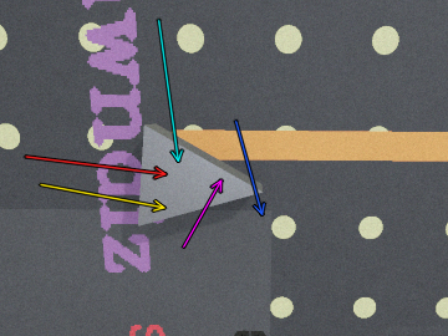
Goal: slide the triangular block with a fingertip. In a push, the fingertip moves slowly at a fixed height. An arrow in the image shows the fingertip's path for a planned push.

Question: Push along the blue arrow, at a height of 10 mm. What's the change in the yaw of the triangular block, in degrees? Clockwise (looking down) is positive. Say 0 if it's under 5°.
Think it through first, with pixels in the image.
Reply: The push goes from (235, 120) to (261, 214).
In the image, it goes mostly down.
The center of mass is at (185, 178).
The push's line passes right of the center of mass.
Pushing down, right of the center of mass, turns it clockwise.
Answer: 29
